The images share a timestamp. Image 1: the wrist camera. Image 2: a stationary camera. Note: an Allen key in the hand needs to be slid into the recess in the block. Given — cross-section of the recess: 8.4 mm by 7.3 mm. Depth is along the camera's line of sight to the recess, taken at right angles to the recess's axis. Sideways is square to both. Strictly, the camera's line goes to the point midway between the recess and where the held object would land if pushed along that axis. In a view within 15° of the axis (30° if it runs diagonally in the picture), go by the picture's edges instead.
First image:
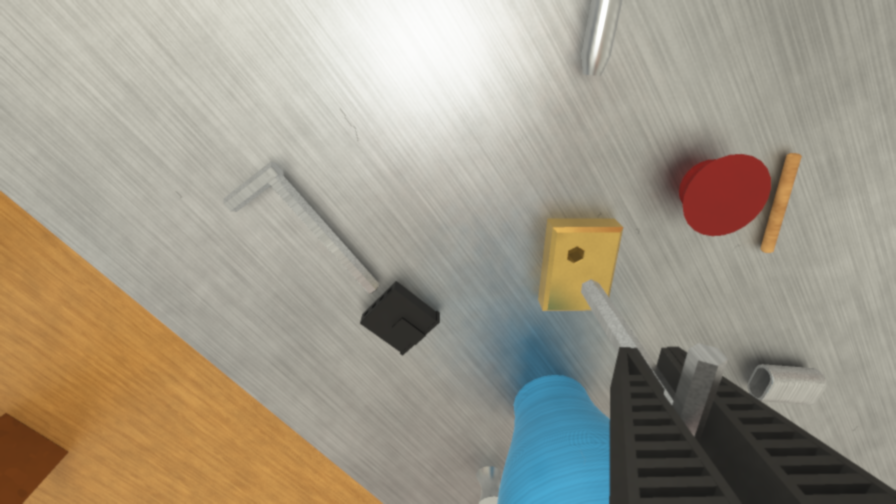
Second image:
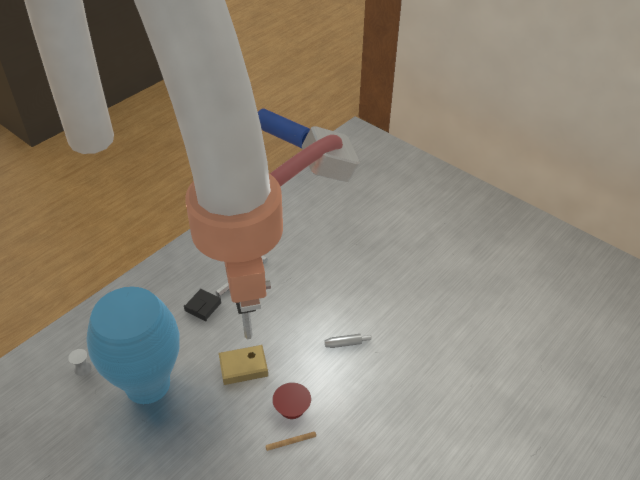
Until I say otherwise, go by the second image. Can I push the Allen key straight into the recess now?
No. Move the Allen key 0.8 mm to the right and 2.5 mm nearer to the camera. Then guide it straight in.

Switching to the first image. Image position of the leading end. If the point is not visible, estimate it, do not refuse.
[589, 287]

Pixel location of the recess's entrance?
[576, 255]

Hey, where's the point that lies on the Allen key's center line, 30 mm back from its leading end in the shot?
[619, 332]

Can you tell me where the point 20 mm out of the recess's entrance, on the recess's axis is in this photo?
[590, 276]

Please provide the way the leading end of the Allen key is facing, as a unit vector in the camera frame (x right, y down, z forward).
[-0.04, -0.44, 0.90]

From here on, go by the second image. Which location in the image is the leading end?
[248, 336]

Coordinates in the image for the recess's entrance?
[251, 355]

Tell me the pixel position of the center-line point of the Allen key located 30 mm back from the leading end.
[246, 317]

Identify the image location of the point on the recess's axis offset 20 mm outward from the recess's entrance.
[250, 343]

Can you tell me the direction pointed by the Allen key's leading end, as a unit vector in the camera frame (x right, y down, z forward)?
[-0.01, 0.70, 0.72]

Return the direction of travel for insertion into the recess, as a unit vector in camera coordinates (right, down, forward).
[-0.01, 0.71, 0.71]

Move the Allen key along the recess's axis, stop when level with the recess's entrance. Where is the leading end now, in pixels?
[250, 353]

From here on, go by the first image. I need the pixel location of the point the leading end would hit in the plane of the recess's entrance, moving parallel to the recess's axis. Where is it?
[570, 256]

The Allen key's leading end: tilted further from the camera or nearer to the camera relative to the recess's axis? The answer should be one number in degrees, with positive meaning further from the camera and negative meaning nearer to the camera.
-1

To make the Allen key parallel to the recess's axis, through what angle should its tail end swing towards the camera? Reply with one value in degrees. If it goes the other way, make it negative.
1
